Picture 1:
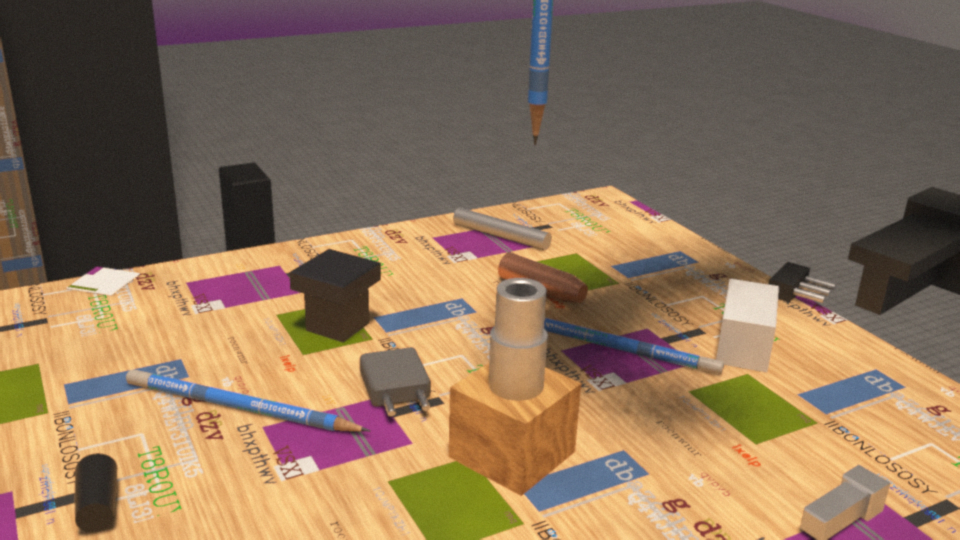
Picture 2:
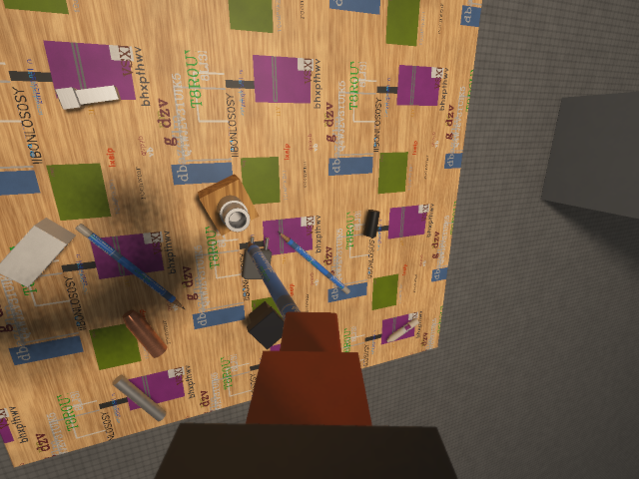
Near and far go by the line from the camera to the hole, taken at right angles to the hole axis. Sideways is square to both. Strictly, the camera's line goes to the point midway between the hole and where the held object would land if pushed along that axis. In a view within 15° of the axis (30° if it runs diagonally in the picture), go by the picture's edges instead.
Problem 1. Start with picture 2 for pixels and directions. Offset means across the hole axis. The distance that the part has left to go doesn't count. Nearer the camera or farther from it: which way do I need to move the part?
Farther from it.

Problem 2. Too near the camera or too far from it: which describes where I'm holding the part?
Too near the camera.

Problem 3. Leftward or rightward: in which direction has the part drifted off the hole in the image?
Leftward

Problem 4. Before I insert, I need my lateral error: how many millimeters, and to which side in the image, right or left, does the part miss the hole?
1.2 mm, left
